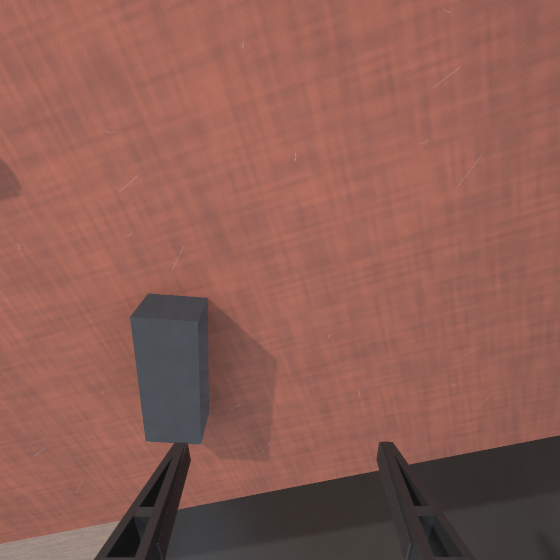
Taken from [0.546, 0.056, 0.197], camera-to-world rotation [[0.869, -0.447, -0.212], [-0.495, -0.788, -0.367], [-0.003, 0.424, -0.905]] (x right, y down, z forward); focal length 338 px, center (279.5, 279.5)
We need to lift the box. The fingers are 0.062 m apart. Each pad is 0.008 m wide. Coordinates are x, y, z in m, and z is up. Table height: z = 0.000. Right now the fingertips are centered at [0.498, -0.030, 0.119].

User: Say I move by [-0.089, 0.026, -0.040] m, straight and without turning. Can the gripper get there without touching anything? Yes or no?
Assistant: Yes

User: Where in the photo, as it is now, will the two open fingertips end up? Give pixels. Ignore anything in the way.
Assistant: [21, 406] and [154, 405]

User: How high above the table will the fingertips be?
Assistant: 0.079 m

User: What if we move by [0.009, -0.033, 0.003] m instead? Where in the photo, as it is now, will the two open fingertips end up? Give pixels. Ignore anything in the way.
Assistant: [263, 505] and [439, 504]

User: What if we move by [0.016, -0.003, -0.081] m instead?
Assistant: [254, 311] and [368, 311]

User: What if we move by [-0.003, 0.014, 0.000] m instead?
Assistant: [154, 428] and [350, 427]

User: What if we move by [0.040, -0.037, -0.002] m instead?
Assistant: [345, 471] and [522, 471]
